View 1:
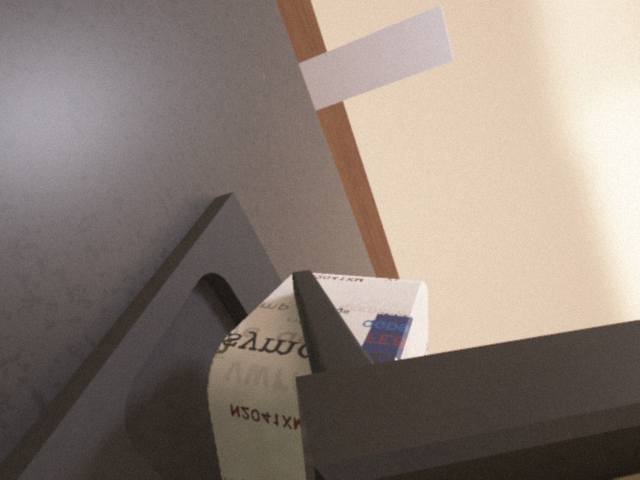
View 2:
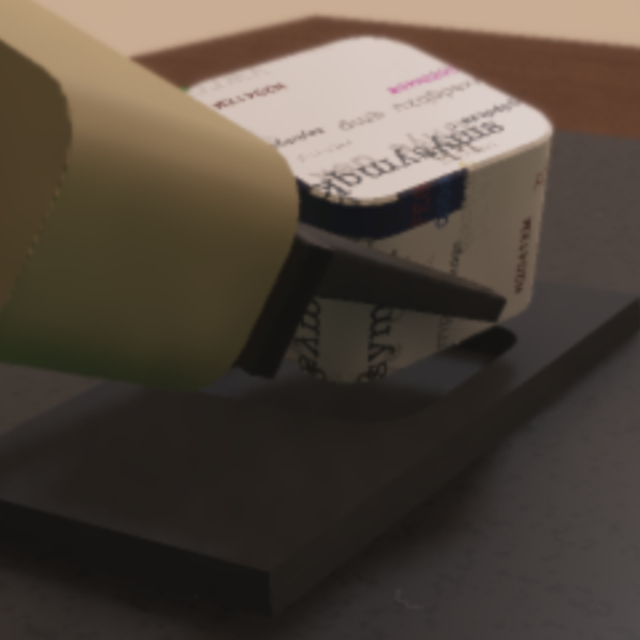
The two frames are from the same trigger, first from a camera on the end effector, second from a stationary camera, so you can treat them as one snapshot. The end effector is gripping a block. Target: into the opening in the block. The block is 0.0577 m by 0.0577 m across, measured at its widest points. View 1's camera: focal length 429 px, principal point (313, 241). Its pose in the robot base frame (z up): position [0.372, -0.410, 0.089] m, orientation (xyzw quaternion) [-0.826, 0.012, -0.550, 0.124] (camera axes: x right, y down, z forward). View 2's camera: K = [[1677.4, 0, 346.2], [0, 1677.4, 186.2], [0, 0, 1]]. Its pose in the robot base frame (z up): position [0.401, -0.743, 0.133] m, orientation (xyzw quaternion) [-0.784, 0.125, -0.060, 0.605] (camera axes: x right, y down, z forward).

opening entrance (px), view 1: (223, 393)
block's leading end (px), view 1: (273, 391)
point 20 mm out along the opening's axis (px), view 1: (282, 386)
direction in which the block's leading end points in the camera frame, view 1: [-0.93, -0.04, 0.36]
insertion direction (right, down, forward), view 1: [-0.91, 0.22, 0.37]
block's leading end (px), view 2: (354, 284)
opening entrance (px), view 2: (347, 355)
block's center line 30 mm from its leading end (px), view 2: (362, 154)
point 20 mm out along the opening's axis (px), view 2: (341, 264)
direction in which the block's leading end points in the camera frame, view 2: [-0.05, 0.88, 0.48]
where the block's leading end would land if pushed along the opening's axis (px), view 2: (358, 355)
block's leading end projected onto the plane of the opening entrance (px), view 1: (227, 395)

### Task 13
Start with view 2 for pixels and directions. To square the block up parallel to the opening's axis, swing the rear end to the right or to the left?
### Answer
left

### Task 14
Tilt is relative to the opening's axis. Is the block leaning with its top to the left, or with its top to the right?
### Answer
Top to the right

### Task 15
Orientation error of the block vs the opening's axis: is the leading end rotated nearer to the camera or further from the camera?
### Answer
further

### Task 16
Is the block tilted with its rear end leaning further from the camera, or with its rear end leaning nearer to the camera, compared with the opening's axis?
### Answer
nearer

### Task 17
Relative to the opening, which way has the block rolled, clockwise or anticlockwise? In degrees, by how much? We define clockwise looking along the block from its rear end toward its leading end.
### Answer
clockwise, 16 deg

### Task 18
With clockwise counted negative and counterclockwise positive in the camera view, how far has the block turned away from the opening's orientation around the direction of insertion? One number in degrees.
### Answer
-16°

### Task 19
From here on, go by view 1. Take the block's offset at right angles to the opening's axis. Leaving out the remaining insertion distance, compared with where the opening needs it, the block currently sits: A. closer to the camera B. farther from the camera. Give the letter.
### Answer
B

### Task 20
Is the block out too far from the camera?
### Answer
Yes
